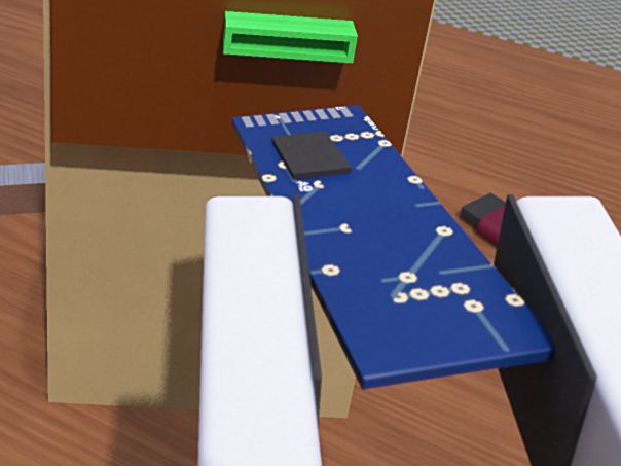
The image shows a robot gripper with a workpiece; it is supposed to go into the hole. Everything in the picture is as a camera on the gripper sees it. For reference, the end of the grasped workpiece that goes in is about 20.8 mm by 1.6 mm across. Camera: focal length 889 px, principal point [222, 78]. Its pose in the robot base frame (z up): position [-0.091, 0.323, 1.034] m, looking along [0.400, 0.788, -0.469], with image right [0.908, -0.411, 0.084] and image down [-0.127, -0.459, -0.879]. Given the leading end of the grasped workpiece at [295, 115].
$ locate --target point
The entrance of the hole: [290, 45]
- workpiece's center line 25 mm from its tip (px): [346, 191]
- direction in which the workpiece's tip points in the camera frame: [-0.20, -0.37, 0.91]
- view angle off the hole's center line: 26 degrees
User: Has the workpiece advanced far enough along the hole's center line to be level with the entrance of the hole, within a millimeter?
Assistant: no
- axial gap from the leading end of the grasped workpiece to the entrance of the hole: 29 mm
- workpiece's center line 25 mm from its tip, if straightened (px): [310, 209]
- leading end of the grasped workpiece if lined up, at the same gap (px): [303, 125]
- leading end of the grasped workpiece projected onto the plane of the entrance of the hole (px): [283, 36]
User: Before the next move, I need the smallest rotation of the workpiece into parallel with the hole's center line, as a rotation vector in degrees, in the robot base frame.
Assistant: [6, -3, -11]
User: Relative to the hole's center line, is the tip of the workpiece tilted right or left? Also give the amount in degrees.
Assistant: 12 degrees left
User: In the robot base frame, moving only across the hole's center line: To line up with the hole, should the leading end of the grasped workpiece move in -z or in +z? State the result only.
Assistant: -z
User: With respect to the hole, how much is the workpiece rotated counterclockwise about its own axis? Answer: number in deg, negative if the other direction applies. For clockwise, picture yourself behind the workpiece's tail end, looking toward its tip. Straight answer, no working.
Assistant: 5
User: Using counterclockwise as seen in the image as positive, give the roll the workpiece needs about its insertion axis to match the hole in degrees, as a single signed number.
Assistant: -5
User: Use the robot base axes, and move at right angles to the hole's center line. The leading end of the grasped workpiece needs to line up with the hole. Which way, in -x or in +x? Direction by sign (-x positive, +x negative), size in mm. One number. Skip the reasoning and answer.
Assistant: -1
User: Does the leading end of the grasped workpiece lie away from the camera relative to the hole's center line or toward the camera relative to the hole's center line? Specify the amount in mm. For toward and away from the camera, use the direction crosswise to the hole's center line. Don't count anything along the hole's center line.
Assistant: 2 mm toward
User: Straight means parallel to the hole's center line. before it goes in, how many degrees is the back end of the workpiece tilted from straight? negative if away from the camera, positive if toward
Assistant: +4°
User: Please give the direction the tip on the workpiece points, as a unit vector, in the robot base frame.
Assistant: [0.23, 0.97, -0.11]
